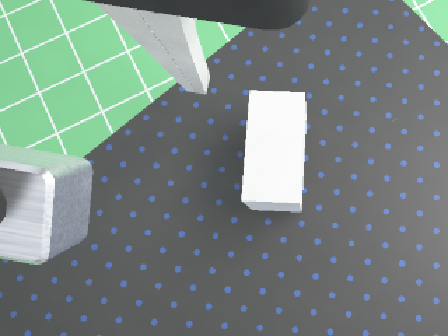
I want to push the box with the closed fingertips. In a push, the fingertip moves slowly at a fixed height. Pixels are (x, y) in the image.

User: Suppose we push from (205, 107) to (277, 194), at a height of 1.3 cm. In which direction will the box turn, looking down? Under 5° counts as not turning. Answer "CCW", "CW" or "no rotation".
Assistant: CCW
